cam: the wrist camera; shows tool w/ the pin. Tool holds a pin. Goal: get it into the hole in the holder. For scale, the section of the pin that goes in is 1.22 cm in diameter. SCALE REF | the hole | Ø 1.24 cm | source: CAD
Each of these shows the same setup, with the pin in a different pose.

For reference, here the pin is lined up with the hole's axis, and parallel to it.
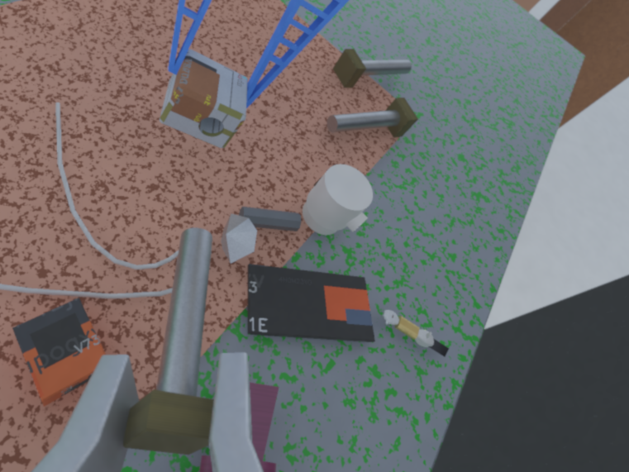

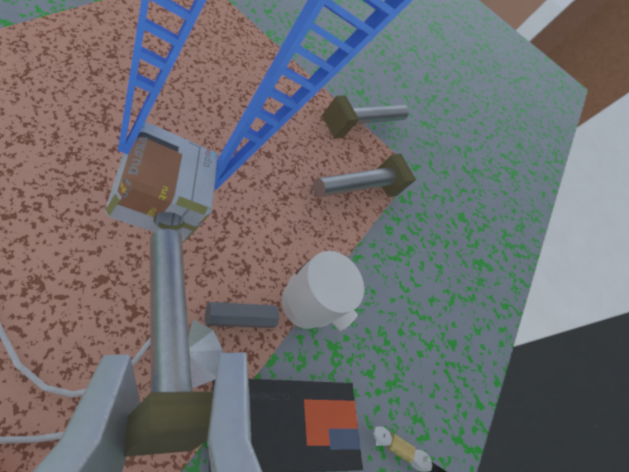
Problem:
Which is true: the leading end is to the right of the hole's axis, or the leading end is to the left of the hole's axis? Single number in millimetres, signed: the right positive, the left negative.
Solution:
0

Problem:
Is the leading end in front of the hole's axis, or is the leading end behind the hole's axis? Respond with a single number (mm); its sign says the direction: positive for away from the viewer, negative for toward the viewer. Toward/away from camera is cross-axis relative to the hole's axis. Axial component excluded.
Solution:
0

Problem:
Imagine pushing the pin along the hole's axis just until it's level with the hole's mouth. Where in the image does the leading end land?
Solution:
[169, 221]
